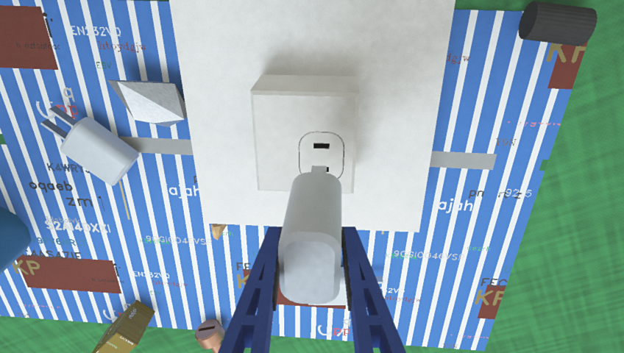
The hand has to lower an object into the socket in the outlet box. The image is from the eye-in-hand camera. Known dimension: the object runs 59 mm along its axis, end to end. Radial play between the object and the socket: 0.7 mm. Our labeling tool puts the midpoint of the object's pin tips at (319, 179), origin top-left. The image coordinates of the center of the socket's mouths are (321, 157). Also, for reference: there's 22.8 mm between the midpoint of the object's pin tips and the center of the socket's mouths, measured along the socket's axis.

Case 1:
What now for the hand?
It's lined up and straight, so guide it straight in.
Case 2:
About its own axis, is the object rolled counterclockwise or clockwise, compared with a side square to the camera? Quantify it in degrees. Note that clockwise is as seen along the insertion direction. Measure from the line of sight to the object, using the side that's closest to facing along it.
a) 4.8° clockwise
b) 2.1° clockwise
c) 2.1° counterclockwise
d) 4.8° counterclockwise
d
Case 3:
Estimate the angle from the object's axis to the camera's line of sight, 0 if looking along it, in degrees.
29.4°
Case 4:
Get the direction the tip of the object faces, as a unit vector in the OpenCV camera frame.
[0.07, -0.48, 0.87]
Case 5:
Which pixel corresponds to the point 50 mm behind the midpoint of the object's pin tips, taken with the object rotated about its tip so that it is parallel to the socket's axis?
(310, 254)
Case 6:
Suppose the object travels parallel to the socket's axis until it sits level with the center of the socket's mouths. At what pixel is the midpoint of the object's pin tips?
(321, 157)
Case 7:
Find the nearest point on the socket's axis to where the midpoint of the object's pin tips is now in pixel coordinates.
(318, 180)
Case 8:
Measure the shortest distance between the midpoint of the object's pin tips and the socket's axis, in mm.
1 mm
